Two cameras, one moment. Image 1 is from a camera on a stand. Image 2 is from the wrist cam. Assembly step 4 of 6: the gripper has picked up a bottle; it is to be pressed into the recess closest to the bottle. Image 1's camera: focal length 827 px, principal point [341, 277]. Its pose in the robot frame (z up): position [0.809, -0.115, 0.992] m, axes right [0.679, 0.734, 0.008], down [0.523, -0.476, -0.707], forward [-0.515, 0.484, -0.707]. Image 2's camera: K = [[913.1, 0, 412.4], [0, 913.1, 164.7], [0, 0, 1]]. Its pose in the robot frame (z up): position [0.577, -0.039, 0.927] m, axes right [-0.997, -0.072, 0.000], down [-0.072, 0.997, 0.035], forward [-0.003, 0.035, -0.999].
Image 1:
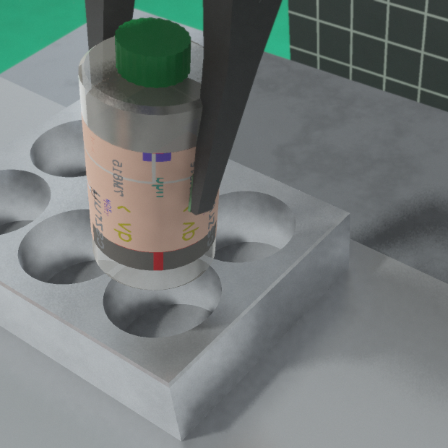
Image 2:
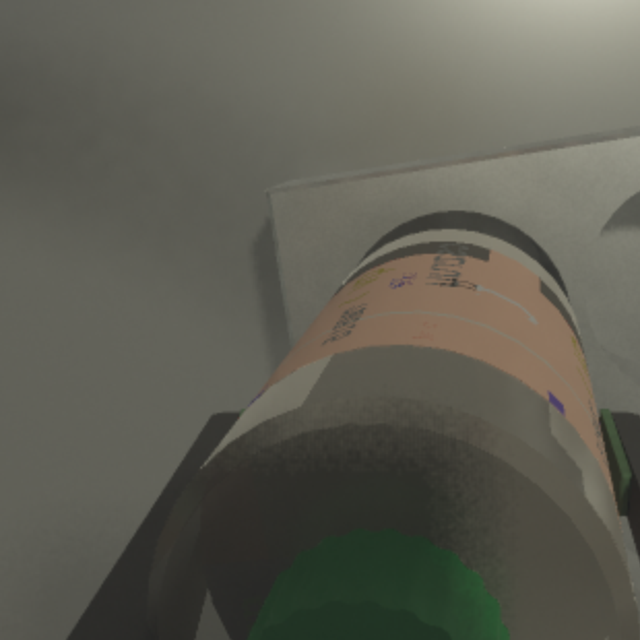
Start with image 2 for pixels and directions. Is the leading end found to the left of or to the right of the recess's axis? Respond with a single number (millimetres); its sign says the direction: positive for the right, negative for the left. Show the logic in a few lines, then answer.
Leading end at [451, 354], recess at [456, 326]
Gap along the axis ≈ 29.2 mm
Pushed straight in, it lands at [446, 323]
Its miss has a component of 10.1 px to the left
Scale that way ≈ 4.36 px/mm
Offset = 10.1 / 4.36 = 2.3 mm
So: -2.3
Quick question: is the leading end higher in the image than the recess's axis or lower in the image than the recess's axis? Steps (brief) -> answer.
Leading end at [451, 354], recess at [456, 326]
Gap along the axis ≈ 29.2 mm
Pushed straight in, it lands at [446, 323]
Its miss has a component of 3.2 px toward the top of the picture
Scale that way ≈ 4.33 px/mm
Offset = 3.2 / 4.33 = 0.7 mm
So: higher
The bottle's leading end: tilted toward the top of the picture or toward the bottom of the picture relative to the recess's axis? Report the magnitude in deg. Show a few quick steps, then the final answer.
Leading end at [451, 354]
50 mm back along its center line: [425, 467]
If it were straight, that would be at [466, 438]
The difference has a component of 30.4 px toward the bottom of the picture
At about 6.91 px/mm, that's 30.4 / 6.91 = 4.4 mm
Its back end leans asin(4.4 / 50) = 5° that way, so its leading end points toward the top of the picture
So: up, 5°
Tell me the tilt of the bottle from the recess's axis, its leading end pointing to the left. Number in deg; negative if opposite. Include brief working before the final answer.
Leading end at [451, 354]
50 mm back along its center line: [425, 467]
If it were straight, that would be at [466, 438]
The difference has a component of 40.9 px to the left
At about 6.99 px/mm, that's 40.9 / 6.99 = 5.9 mm
Its back end leans asin(5.9 / 50) = 7° that way, so its leading end points to the right
So: -7
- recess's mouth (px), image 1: [162, 293]
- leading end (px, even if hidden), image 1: [155, 249]
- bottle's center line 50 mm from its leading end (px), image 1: [154, 157]
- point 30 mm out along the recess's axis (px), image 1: [152, 244]
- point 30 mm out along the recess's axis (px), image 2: [463, 358]
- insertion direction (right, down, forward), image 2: [0.00, -0.03, 1.00]
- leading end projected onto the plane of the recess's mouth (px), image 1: [164, 296]
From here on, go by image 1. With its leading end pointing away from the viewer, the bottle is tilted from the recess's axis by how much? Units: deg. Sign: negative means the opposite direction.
3
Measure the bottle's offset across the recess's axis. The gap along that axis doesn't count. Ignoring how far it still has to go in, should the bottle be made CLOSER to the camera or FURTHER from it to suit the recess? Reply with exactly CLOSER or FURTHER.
FURTHER
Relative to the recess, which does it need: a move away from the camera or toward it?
away
